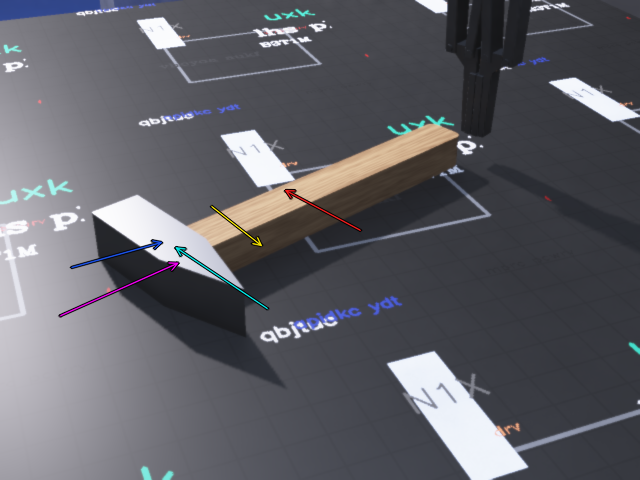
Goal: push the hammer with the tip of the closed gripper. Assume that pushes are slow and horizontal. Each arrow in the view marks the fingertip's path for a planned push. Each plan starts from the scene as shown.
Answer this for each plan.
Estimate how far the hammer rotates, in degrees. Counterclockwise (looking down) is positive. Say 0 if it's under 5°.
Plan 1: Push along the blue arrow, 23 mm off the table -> 0
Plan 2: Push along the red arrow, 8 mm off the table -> 25
